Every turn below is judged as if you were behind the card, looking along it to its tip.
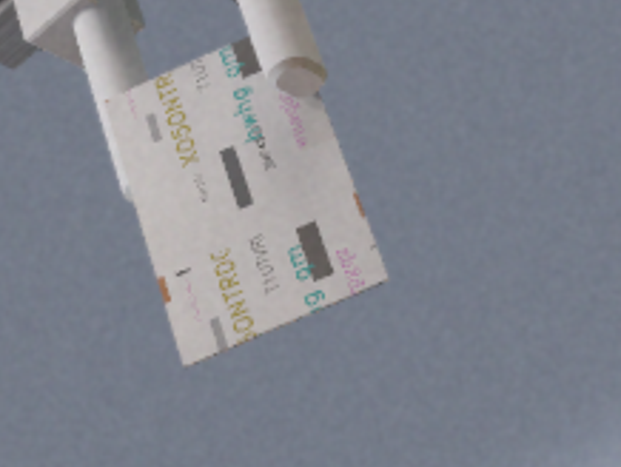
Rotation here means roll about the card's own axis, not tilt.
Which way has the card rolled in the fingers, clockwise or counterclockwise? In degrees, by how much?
Counterclockwise, 22°
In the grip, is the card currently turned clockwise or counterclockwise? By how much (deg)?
Counterclockwise, 22°
